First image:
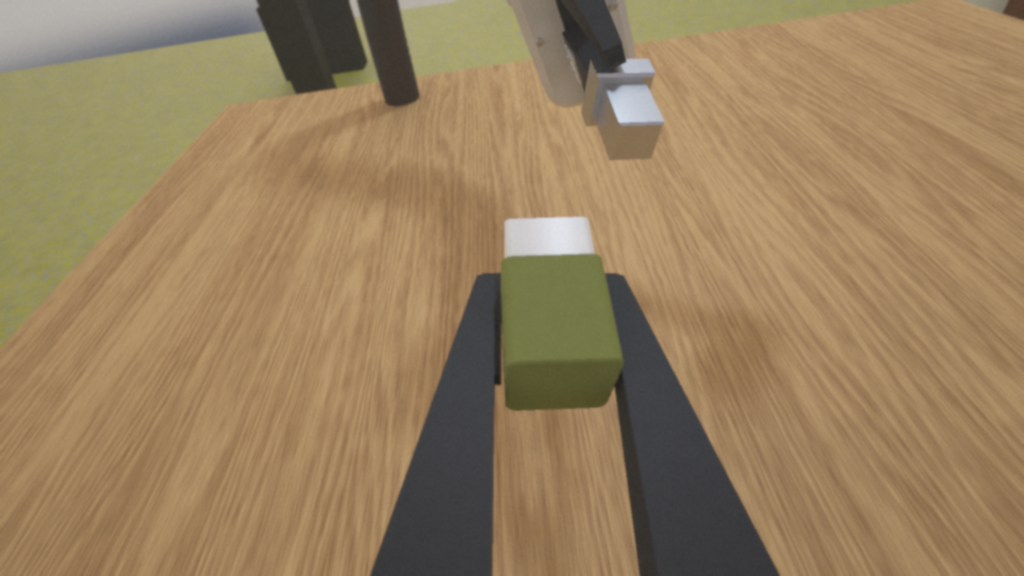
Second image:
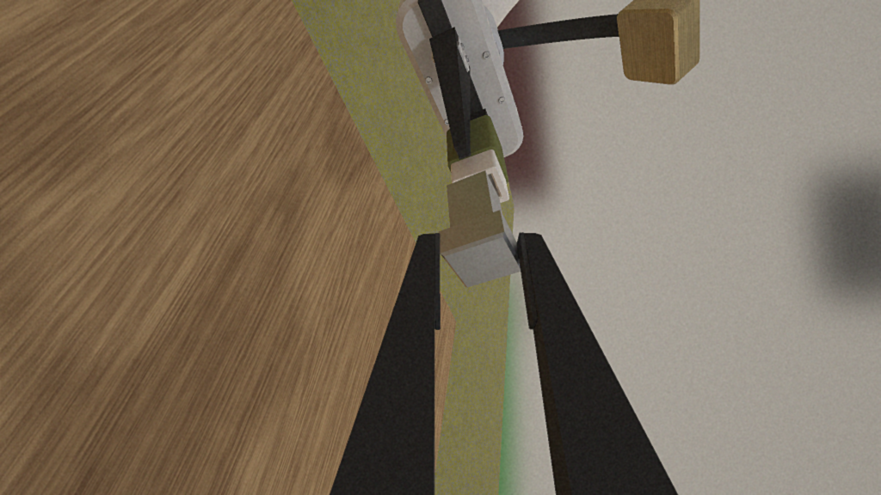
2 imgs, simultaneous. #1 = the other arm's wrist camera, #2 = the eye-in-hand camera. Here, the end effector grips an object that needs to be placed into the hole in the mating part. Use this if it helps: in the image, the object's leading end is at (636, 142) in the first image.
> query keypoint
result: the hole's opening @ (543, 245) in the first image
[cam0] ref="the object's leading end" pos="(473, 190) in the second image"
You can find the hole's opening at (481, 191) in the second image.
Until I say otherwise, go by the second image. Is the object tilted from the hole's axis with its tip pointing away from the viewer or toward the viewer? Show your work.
Tip at (473, 190)
30 mm back along its center line: (482, 250)
If it were straight, that would be at (479, 248)
The difference has a component of 3.2 px away from the viewer
At about 2.02 px/mm, that's 3.2 / 2.02 = 1.6 mm
Its tail end leans asin(1.6 / 30) = 3° that way, so its tip points toward the viewer
Answer: Toward
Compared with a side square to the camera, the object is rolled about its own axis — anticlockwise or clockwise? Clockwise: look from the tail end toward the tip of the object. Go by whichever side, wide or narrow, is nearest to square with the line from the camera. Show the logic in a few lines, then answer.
Across its tip, its midline runs from (456, 196) to (490, 183)
Square to the camera, that would run from (455, 193) to (491, 187)
So it's rolled about 16° anticlockwise
Answer: Anticlockwise
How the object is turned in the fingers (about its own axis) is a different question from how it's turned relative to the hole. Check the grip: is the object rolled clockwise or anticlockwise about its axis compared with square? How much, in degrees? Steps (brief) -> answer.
Across its tip, its midline runs from (456, 196) to (490, 183)
Square in the fingers, that would run from (455, 191) to (491, 189)
So it's rolled about 25° anticlockwise
Answer: 25 degrees anticlockwise
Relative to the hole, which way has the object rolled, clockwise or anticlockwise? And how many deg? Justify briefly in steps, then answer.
Across its tip, its midline runs from (456, 196) to (490, 183)
Matched to the hole, that would run from (456, 196) to (490, 184)
So it's rolled about 2° anticlockwise
Answer: 2 degrees anticlockwise
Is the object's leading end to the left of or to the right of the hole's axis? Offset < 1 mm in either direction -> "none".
Left
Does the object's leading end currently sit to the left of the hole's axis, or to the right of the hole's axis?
Left
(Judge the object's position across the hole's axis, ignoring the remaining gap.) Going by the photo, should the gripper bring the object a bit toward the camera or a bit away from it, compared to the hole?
A bit away from the camera, 35.1 mm.
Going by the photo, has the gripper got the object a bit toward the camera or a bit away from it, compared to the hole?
A bit toward the camera, 35.1 mm.
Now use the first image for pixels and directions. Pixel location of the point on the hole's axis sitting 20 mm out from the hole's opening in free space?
(538, 199)
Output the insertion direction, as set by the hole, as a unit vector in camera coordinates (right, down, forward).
[0.04, 0.80, -0.60]
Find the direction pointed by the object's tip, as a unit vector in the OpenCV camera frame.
[0.10, 0.80, -0.59]
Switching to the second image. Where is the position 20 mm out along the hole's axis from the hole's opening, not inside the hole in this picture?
(484, 218)
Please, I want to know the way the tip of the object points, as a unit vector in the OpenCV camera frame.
[-0.04, -0.76, 0.64]
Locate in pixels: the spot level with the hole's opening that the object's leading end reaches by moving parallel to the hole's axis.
(466, 132)
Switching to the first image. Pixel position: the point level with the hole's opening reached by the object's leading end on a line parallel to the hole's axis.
(664, 229)
